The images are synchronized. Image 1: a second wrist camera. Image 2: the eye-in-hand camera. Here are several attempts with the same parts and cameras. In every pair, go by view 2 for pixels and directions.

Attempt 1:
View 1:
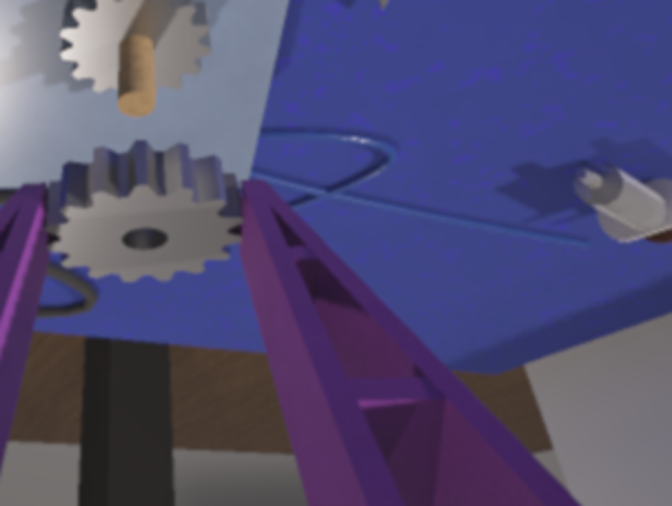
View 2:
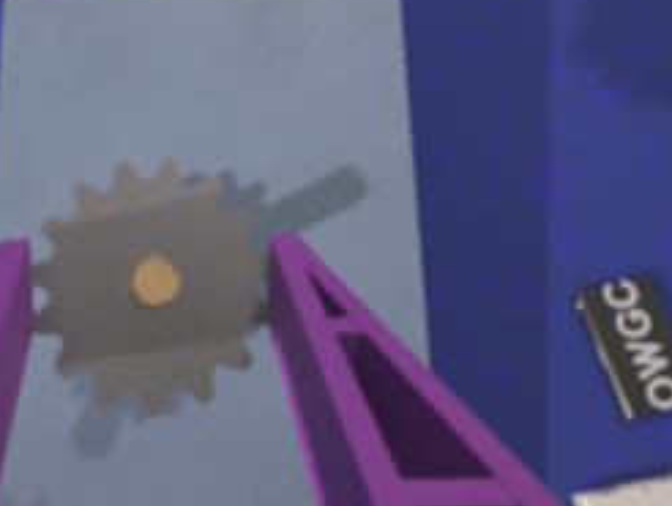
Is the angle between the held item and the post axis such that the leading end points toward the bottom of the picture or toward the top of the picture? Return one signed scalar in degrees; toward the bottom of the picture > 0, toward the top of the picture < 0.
+4
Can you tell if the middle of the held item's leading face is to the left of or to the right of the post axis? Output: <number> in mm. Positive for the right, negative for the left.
-1
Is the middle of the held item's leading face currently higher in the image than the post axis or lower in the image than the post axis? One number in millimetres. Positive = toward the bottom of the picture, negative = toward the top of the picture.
+2
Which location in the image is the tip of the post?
(156, 281)
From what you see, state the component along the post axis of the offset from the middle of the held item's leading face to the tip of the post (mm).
27 mm

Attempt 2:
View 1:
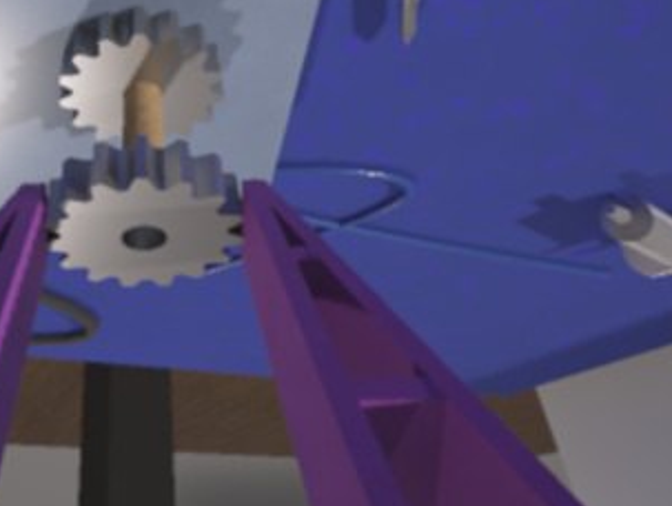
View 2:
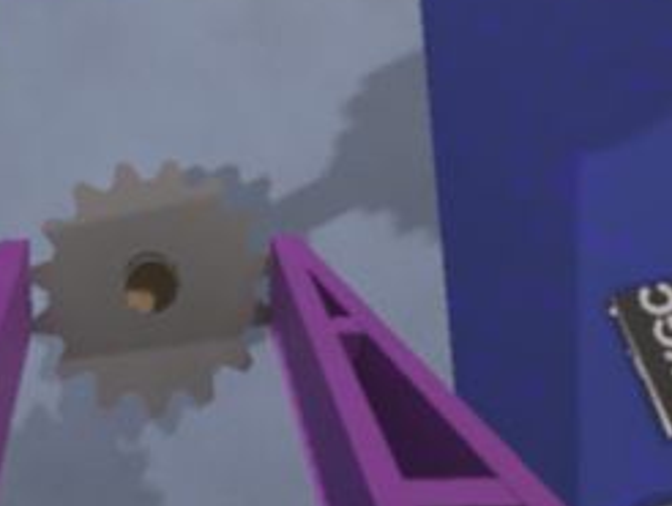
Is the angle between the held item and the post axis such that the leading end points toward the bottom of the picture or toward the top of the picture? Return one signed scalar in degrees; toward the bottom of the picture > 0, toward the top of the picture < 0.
0
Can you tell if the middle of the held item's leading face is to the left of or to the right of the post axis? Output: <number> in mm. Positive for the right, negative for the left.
0
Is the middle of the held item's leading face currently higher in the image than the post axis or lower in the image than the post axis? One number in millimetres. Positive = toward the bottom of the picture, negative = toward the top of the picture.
0
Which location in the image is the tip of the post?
(150, 286)
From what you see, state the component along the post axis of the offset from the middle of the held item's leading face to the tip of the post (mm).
9 mm

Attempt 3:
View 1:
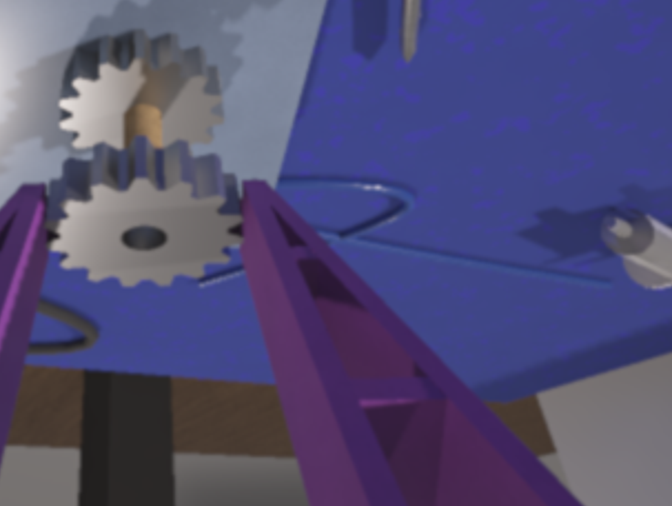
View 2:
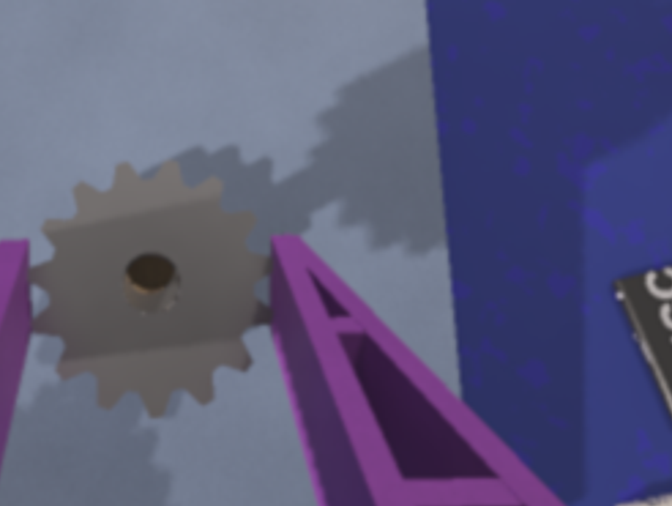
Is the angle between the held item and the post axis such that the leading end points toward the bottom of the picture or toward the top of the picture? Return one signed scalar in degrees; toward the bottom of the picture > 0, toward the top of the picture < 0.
0
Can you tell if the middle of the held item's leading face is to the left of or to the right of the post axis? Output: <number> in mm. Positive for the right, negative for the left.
0
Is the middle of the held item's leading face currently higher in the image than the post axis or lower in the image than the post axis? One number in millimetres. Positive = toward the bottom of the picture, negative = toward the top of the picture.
+4
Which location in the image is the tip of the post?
(150, 264)
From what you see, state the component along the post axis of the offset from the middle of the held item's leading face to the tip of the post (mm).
5 mm

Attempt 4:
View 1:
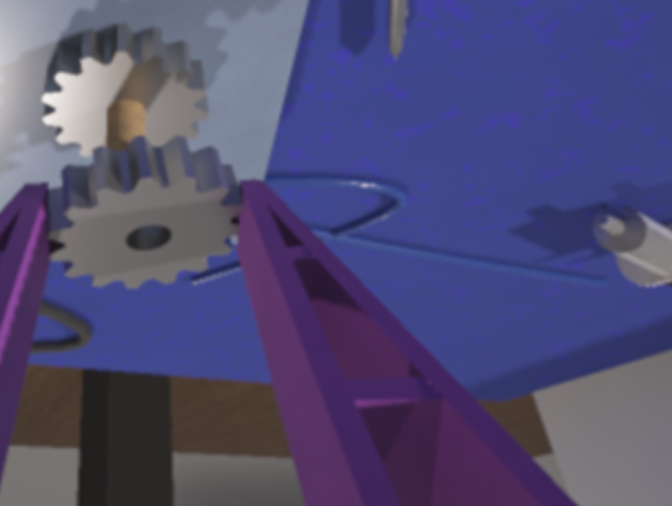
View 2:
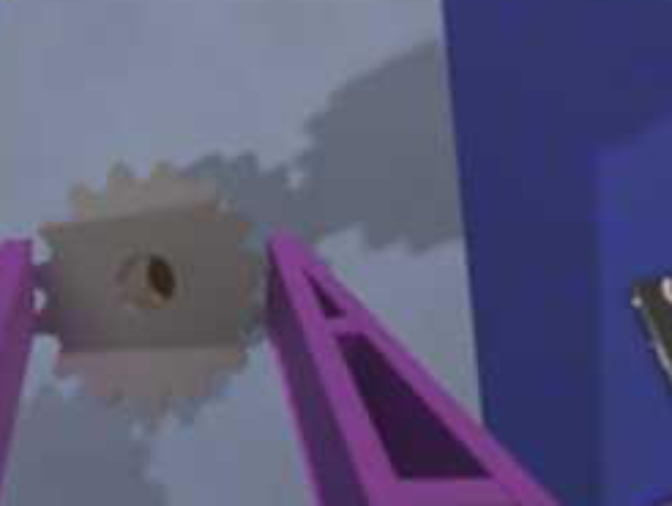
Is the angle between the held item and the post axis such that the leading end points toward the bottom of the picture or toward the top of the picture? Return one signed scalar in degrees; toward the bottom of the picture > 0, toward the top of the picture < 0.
0
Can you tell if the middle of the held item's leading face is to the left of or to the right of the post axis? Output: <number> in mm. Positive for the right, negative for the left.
-3
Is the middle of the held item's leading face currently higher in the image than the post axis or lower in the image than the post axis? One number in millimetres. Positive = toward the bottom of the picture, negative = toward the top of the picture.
+2
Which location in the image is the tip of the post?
(172, 273)
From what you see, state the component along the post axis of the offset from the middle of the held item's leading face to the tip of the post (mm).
5 mm

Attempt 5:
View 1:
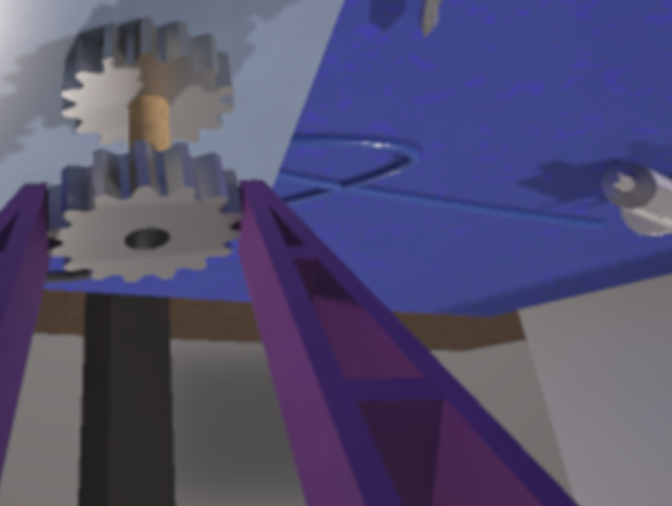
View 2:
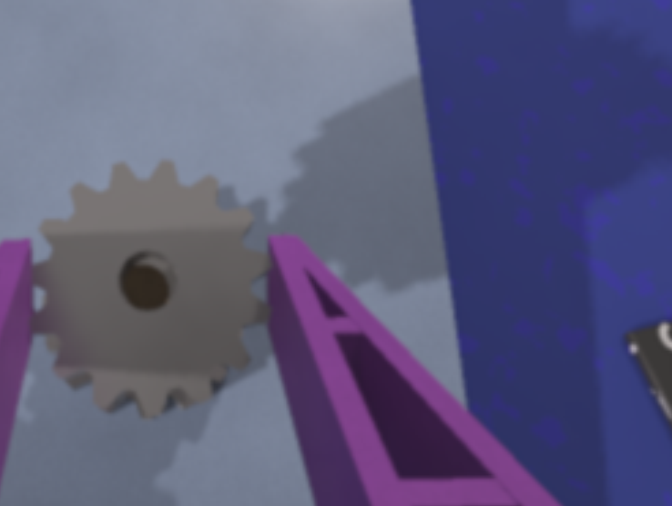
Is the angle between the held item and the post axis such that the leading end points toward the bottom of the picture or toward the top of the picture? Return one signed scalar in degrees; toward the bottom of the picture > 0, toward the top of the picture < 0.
-4
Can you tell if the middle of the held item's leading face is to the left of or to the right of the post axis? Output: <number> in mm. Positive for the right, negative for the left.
+1
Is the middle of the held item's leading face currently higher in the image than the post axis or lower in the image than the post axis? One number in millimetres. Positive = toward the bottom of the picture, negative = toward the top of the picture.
0
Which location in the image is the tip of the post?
(142, 290)
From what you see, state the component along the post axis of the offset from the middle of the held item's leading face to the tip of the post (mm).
2 mm

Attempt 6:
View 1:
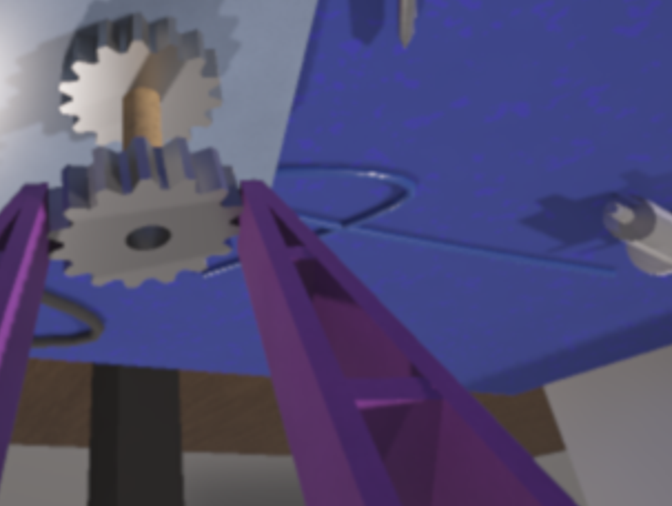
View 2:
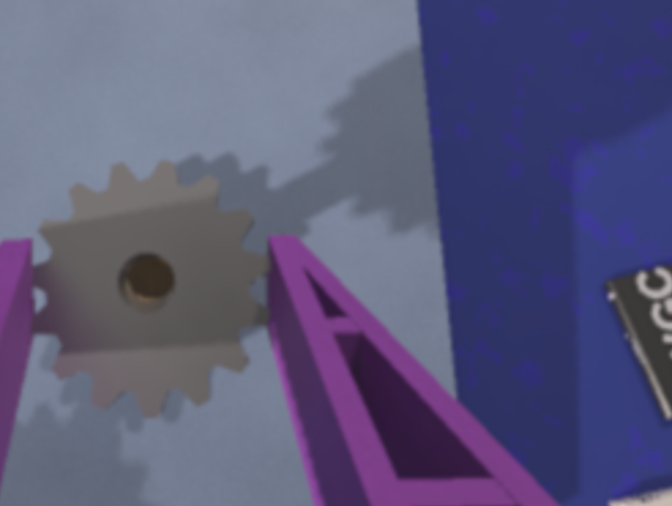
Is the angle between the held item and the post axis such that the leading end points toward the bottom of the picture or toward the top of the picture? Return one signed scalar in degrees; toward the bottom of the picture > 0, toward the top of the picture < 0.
0
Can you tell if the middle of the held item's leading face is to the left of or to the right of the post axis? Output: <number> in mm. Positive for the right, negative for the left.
0
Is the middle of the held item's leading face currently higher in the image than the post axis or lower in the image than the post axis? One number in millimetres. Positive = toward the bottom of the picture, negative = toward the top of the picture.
+2
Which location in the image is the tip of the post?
(151, 273)
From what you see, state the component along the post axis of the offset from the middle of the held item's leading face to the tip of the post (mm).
9 mm
